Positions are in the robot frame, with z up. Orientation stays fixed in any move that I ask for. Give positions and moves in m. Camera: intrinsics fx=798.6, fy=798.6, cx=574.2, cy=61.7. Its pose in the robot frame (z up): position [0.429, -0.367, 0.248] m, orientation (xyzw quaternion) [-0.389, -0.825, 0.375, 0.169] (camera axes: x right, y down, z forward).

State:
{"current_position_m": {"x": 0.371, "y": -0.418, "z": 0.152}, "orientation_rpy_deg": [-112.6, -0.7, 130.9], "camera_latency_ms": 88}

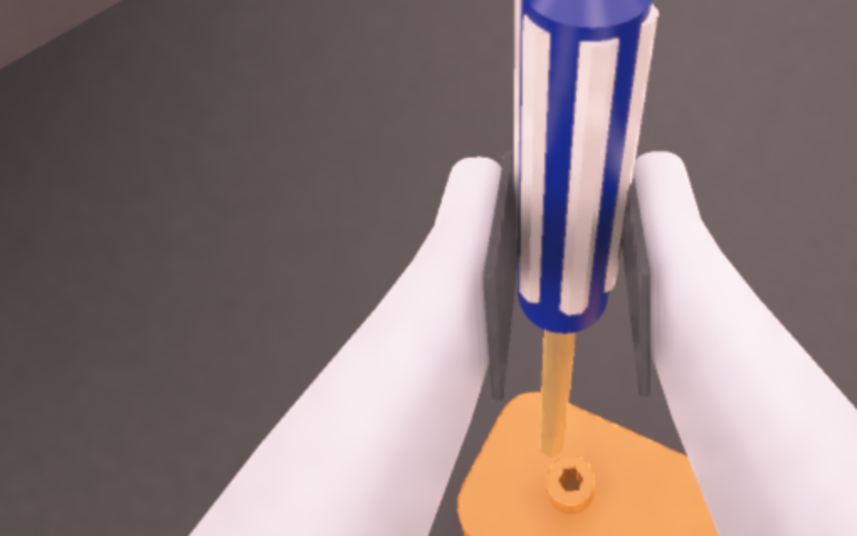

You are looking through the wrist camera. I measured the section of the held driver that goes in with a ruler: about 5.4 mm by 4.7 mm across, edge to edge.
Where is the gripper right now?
{"x": 0.371, "y": -0.418, "z": 0.152}
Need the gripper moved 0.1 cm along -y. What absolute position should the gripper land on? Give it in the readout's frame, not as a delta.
{"x": 0.371, "y": -0.419, "z": 0.152}
